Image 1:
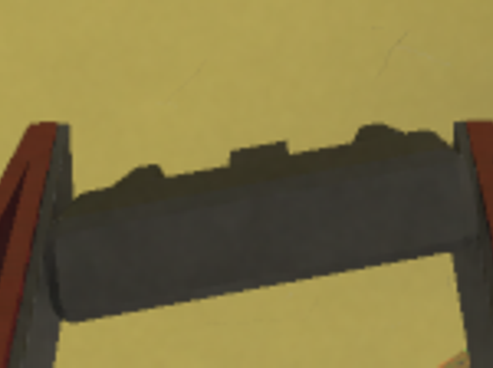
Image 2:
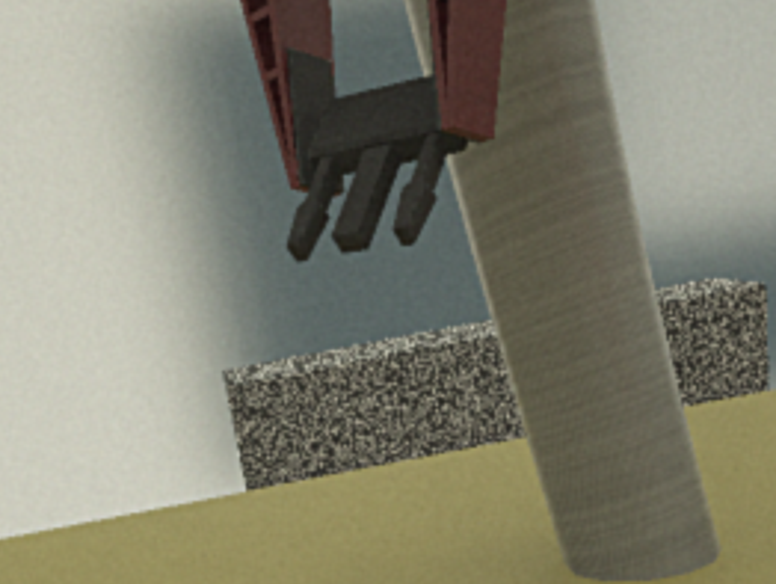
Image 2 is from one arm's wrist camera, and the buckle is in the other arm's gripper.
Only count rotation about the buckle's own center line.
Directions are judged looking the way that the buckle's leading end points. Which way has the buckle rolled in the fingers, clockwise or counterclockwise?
counterclockwise

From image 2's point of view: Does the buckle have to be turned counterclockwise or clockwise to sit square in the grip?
counterclockwise

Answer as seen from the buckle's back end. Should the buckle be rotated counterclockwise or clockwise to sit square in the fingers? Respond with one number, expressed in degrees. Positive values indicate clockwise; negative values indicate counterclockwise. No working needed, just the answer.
9

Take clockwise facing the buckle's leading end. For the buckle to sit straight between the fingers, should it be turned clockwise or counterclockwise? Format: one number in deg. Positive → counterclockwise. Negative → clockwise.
9

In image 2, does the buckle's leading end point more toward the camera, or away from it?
toward
